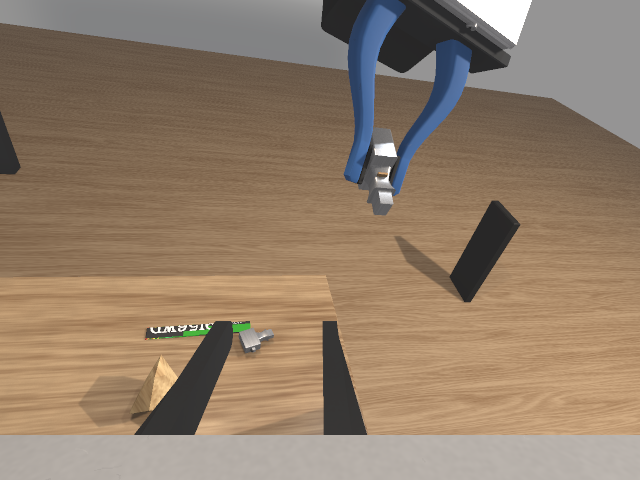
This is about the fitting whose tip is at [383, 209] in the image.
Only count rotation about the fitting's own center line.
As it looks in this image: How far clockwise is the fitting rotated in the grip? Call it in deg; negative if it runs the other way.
-19
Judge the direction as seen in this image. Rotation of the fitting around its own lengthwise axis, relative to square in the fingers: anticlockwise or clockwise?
anticlockwise
